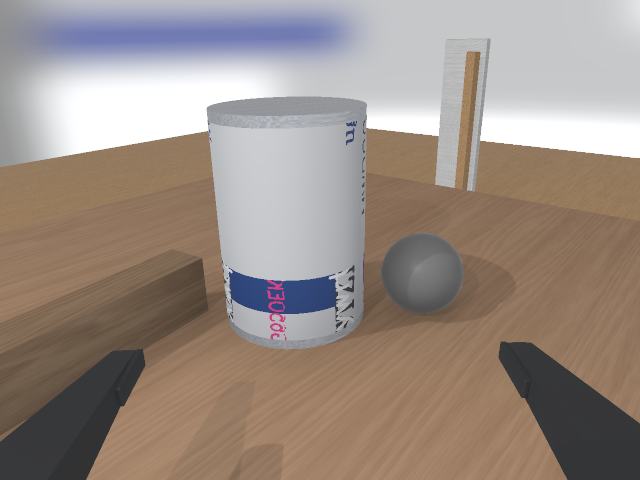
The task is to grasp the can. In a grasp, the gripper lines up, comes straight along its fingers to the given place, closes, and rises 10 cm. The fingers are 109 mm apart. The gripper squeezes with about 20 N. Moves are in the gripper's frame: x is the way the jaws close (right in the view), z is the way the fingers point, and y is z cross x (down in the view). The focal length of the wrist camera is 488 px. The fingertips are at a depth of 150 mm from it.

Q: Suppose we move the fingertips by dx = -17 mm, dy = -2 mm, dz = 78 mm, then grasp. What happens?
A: It slips out as the fingers close.
